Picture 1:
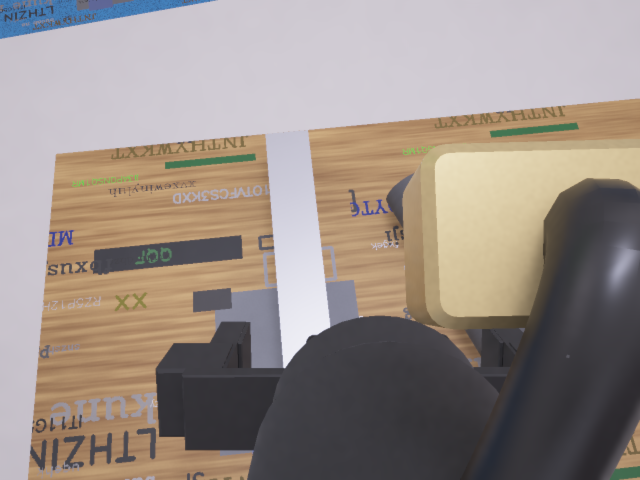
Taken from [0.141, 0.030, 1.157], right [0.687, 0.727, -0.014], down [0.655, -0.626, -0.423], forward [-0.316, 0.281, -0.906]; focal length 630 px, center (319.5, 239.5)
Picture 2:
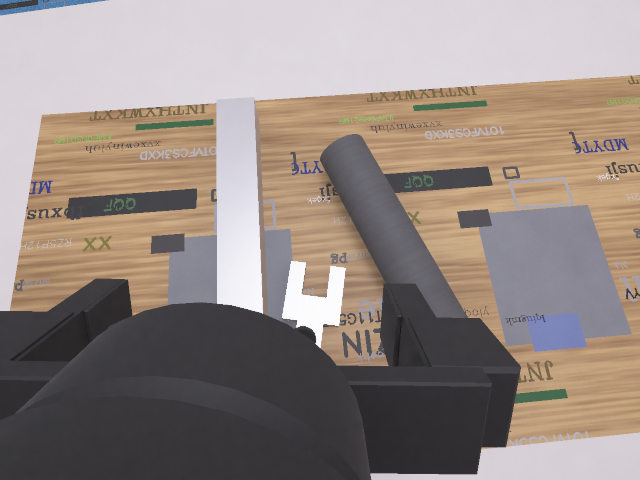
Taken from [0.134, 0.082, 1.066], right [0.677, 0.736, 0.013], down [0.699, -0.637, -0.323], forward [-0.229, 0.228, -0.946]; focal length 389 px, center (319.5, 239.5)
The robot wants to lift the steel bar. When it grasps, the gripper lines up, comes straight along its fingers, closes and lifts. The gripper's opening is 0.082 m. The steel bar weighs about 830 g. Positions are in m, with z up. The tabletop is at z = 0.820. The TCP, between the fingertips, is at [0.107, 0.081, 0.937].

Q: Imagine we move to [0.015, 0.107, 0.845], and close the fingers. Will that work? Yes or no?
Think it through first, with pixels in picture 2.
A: Open fingertips: [148, 193] and [280, 195]
Their height above the table: 0.025 m
Way in: clear.
The fingers overlap it by 0.009 m from their tips.
Width at the pads: 0.025 m
Once gripped, the pads press on it head-on.
Weight: about 830 g
Center of mass: [241, 211]
The pads can hold that.
Answer: Yes

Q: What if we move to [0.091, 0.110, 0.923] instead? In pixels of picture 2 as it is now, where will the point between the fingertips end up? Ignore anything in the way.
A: [293, 232]

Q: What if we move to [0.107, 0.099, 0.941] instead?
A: [297, 269]

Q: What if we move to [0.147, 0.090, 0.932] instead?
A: [360, 385]

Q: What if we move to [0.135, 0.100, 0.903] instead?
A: [349, 341]

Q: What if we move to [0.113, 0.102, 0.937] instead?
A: [314, 280]

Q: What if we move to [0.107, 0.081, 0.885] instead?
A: [272, 326]

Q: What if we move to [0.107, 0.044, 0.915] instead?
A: [185, 388]

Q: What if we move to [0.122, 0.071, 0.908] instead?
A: [271, 368]
